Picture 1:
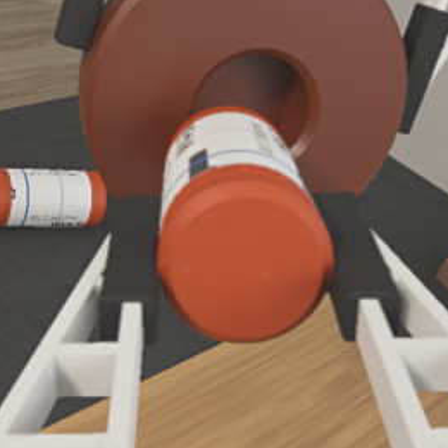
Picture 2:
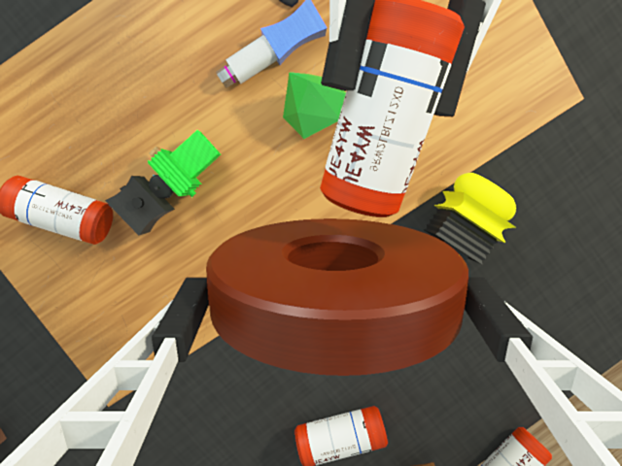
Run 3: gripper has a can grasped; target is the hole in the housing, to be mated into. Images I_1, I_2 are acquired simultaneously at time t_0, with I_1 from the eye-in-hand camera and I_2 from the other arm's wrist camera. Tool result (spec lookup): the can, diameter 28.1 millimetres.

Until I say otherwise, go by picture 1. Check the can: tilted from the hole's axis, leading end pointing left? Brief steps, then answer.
Leading end at (226, 163)
50 mm back along its center line: (241, 242)
If it were straight, that would be at (304, 270)
The difference has a component of 62.3 px left
At about 5.52 px/mm, that's 62.3 / 5.52 = 11.3 mm
Its rear end leans asin(11.3 / 50) = 13° that way, so its leading end points right
Answer: no
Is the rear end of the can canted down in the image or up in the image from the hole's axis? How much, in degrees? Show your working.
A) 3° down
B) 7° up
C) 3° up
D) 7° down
Leading end at (226, 163)
50 mm back along its center line: (241, 242)
If it were straight, that would be at (304, 270)
The difference has a component of 30.6 px up in the image
At about 5.07 px/mm, that's 30.6 / 5.07 = 6.0 mm
Its rear end leans asin(6.0 / 50) = 7° that way, so its leading end points down in the image
Answer: B
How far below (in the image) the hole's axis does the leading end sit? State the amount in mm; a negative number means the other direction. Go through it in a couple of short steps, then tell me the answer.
Leading end at (226, 163), hole at (255, 115)
Gap along the axis ≈ 13.8 mm
Pushed straight in, it lands at (211, 142)
Its miss has a component of 23.8 px down in the image
Scale that way ≈ 3.77 px/mm
Offset = 23.8 / 3.77 = 6.3 mm
Answer: +6.3
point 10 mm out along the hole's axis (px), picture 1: (268, 128)
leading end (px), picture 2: (357, 203)
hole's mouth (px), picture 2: (332, 250)
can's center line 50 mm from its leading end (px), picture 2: (406, 49)
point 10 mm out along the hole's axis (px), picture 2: (333, 222)
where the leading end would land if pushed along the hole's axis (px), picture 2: (356, 241)
